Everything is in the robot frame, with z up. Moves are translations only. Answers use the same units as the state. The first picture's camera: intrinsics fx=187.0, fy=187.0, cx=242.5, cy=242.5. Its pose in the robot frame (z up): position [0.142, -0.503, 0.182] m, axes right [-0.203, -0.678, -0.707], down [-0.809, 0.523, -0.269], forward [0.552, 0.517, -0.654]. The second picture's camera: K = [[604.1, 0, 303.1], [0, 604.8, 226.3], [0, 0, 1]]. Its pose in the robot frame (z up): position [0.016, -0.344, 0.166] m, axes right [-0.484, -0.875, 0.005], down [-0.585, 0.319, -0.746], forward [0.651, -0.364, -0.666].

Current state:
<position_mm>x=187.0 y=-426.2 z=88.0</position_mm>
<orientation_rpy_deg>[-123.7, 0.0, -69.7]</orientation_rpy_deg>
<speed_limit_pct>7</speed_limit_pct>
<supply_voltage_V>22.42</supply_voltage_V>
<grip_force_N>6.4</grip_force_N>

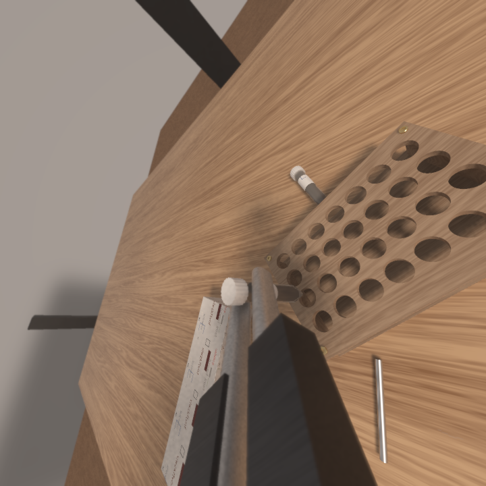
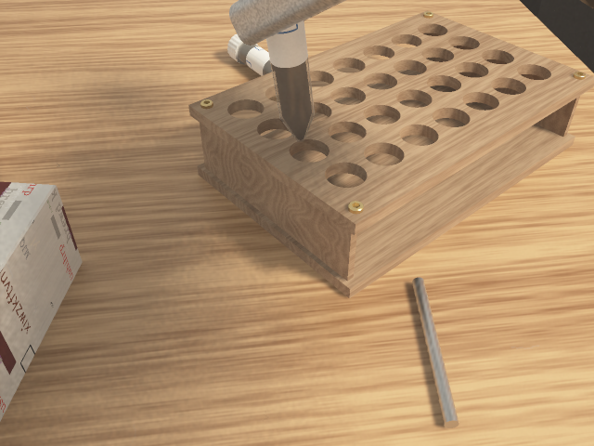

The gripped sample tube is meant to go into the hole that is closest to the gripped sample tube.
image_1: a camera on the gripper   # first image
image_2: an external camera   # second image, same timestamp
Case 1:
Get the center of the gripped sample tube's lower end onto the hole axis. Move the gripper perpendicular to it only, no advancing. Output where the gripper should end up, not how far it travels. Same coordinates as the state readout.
x=183.7 y=-428.0 z=88.0
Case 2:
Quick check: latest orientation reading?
[-123.7, 0.0, -69.7]
